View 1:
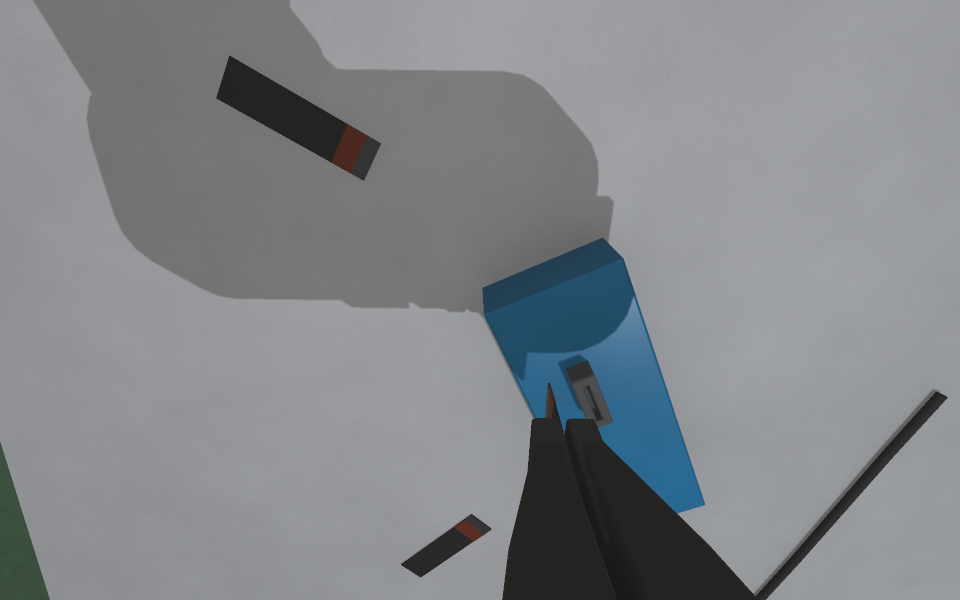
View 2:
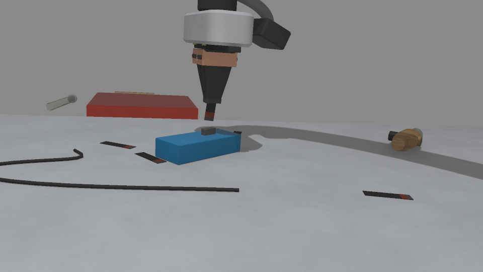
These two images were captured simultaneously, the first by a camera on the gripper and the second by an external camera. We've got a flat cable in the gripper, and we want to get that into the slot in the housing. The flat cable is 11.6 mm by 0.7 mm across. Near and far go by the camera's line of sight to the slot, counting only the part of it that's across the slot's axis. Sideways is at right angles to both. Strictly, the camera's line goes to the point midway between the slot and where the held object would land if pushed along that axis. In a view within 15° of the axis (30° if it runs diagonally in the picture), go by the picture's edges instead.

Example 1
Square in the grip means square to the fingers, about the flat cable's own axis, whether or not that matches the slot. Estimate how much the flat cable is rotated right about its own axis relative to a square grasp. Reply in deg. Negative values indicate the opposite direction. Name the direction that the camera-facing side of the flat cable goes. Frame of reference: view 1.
0
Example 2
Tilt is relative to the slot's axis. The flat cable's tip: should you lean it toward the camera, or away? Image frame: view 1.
toward
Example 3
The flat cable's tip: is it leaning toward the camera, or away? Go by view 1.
away
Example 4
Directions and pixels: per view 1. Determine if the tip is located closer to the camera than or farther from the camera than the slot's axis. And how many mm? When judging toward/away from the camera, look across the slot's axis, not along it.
Closer, 9 mm
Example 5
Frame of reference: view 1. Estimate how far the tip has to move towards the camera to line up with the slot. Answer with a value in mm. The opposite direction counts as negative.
-9
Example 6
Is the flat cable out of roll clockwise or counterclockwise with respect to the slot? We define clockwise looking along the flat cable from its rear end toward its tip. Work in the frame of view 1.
Clockwise
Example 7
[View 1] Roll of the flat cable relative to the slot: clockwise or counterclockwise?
Clockwise
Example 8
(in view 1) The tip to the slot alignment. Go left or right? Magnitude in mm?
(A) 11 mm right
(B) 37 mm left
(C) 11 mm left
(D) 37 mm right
A
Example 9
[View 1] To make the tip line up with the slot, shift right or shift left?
Right
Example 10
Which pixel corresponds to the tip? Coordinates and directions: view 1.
[547, 403]
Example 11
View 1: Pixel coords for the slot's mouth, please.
[593, 404]
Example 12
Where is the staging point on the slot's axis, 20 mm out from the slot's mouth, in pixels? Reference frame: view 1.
[614, 457]
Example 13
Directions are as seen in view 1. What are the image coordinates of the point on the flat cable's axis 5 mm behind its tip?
[550, 413]
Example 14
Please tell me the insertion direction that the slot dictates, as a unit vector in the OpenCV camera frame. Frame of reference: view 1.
[0.01, -0.39, 0.92]
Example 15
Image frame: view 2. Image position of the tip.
[208, 120]
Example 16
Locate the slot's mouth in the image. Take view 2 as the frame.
[208, 127]
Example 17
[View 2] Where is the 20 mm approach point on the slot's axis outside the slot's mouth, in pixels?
[209, 110]
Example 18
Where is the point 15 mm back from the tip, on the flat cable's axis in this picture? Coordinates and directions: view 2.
[210, 108]
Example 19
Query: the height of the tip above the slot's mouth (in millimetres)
6 mm
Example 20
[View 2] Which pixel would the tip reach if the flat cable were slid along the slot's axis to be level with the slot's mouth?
[208, 125]
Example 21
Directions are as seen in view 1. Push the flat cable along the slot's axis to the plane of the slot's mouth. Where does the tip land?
[544, 390]
